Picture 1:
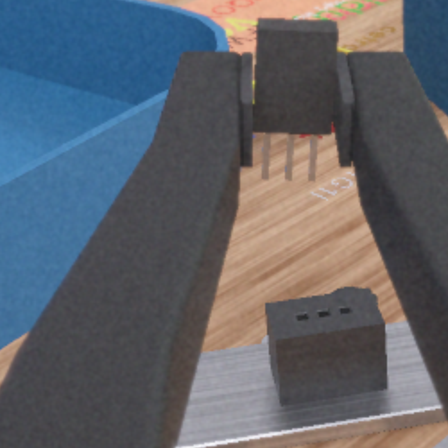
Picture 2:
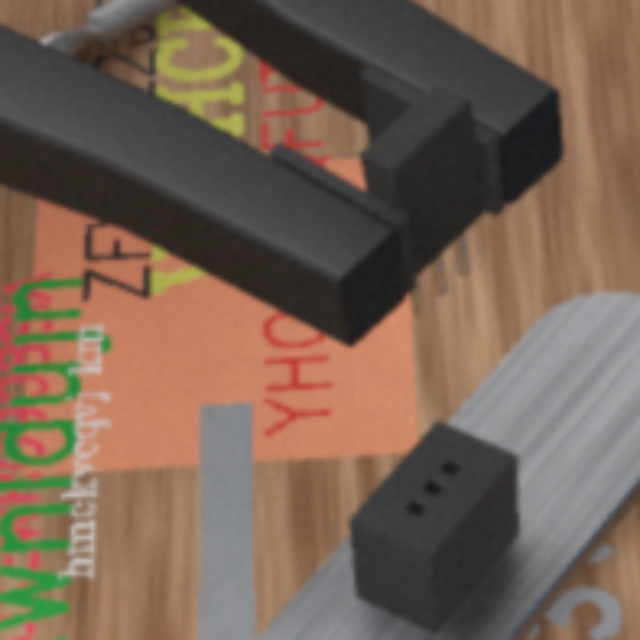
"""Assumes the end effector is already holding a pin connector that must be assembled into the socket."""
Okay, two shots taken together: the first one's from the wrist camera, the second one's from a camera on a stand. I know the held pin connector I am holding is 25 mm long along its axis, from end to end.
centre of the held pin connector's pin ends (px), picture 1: (288,178)
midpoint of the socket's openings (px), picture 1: (323,313)
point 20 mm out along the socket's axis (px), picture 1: (316,203)
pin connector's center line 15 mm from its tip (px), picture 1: (293,87)
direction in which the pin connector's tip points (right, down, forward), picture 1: [-0.04, 0.91, 0.40]
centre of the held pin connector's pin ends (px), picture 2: (442,293)
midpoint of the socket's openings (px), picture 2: (433,486)
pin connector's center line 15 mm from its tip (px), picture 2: (426,194)
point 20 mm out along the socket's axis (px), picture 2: (426,354)
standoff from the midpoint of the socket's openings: 25.2 mm
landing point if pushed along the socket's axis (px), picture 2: (450,461)
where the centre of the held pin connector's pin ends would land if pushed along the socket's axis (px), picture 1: (298,318)

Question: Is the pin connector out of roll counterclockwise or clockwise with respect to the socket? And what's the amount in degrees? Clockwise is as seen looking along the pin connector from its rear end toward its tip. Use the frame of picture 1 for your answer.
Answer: 8.5 degrees clockwise

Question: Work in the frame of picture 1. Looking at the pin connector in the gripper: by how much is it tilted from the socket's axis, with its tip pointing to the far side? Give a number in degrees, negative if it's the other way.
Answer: -0.5

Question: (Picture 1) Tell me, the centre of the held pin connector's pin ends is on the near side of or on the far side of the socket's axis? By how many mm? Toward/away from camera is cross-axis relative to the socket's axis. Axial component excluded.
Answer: 1.2 mm to the near side

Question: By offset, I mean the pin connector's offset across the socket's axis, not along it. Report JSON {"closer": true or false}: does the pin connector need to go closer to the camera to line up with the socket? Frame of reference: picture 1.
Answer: {"closer": false}

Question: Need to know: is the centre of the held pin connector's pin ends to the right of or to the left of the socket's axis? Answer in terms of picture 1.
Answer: left

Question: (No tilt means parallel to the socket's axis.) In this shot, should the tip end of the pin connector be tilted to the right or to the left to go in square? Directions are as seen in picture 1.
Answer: It should be tilted to the right.

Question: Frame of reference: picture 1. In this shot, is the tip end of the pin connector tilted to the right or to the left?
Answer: It's tilted to the left.
